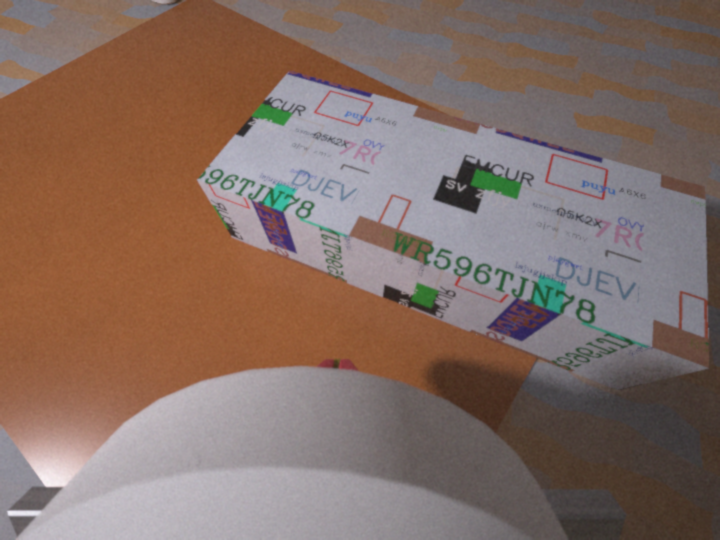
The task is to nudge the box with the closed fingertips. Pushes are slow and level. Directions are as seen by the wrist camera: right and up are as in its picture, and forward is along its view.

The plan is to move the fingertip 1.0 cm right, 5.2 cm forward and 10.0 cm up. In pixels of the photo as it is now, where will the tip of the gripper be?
[363, 137]

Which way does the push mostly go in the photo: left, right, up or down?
up

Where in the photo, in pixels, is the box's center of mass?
[438, 215]

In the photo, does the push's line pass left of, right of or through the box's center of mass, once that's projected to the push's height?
Left of it

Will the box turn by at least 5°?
Yes.

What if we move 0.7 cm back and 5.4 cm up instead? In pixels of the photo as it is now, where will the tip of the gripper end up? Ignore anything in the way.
[336, 209]

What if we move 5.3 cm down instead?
[337, 519]

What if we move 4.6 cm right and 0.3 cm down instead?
[468, 374]
